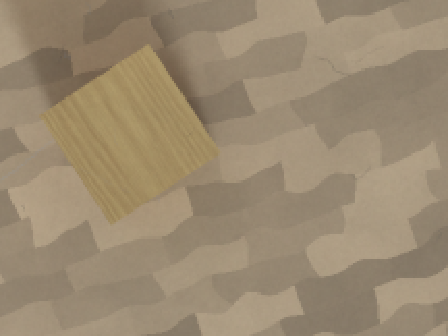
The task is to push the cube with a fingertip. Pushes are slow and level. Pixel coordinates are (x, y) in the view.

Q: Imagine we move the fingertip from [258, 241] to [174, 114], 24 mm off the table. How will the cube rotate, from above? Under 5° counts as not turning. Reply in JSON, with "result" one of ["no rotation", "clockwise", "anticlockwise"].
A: {"result": "anticlockwise"}
